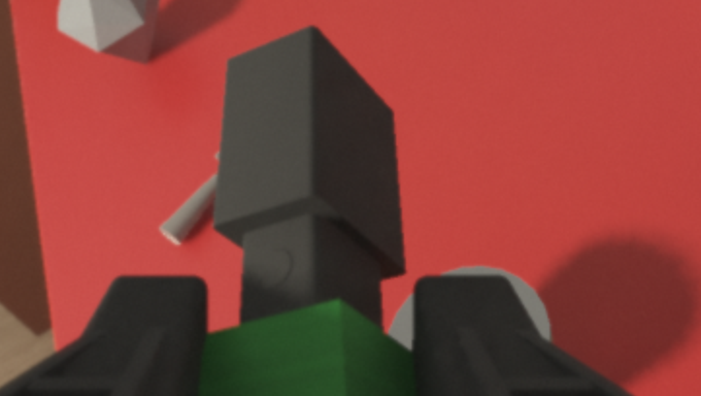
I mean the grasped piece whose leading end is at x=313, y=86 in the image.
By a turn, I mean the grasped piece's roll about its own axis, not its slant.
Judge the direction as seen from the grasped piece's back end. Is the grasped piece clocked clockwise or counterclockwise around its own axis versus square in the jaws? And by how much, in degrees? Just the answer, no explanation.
31° counterclockwise
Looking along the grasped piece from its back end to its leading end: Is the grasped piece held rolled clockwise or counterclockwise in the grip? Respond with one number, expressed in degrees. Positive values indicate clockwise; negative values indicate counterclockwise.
-31
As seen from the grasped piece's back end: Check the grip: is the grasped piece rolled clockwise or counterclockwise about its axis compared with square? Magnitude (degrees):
31° counterclockwise
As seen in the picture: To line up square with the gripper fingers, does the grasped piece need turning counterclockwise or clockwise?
Clockwise
